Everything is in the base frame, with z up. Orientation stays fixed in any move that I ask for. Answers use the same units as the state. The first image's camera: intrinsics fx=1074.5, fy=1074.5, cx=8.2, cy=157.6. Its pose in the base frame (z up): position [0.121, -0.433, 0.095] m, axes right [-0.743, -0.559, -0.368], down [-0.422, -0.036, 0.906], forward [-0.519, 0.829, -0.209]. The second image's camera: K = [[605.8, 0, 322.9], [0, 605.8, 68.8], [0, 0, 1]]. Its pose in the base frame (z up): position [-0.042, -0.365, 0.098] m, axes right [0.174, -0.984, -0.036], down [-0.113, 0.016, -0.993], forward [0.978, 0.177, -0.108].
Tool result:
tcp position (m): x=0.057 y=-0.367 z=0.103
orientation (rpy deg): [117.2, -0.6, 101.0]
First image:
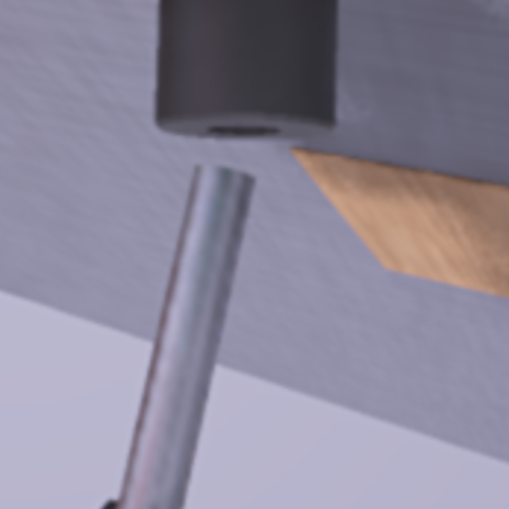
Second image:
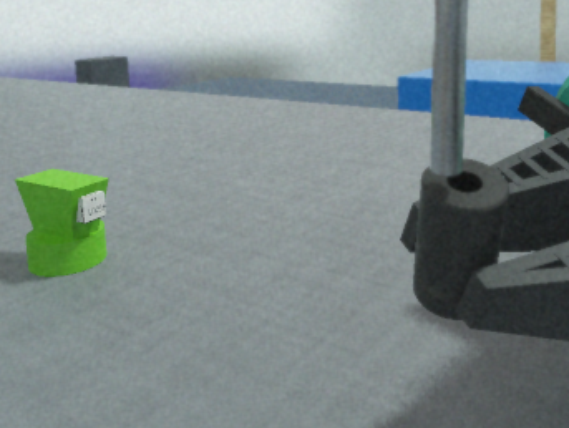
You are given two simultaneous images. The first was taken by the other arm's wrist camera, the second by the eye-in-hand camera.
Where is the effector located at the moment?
x=0.057 y=-0.367 z=0.103
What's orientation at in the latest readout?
[117.2, -0.6, 101.0]
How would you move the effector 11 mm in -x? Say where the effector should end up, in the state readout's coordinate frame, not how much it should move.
x=0.046 y=-0.367 z=0.103
